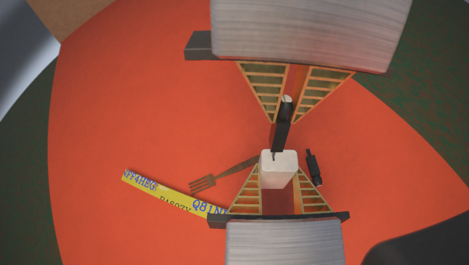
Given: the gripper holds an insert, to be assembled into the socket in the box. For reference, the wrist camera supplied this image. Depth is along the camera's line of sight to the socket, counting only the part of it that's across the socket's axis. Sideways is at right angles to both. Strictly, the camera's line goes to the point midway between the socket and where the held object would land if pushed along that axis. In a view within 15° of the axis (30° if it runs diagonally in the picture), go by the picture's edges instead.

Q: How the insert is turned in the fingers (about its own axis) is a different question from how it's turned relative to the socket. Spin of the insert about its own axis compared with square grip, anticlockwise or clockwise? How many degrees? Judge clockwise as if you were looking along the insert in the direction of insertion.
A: Can't tell exactly from this view: somewhere between 20 degrees clockwise and 17 degrees anticlockwise. I'd look again from closer, or from another side.
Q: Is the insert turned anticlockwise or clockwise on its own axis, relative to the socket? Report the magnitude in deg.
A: Can't tell exactly from this view: somewhere between 30 degrees clockwise and 7 degrees anticlockwise. A closer look or another angle would help.
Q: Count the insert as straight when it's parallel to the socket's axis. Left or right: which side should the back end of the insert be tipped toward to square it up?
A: Right
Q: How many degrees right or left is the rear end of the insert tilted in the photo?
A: 5° left.
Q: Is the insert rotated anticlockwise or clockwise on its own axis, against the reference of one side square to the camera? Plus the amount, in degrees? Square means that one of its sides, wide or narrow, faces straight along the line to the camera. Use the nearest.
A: Can't tell exactly from this view: probably between 10 degrees anticlockwise and 48 degrees anticlockwise. A closer look or another angle would help.
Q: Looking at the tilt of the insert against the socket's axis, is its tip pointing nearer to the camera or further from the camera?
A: Nearer
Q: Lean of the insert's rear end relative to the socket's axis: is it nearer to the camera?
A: No
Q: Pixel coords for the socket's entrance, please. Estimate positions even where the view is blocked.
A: (273, 157)
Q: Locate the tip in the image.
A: (272, 155)
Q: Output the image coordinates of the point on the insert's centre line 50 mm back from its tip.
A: (285, 104)
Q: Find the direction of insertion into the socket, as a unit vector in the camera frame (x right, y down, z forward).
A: [-0.01, 0.51, 0.86]
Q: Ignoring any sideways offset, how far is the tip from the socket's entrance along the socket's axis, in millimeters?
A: 3.5 mm
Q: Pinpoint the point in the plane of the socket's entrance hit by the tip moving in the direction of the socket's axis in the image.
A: (272, 157)
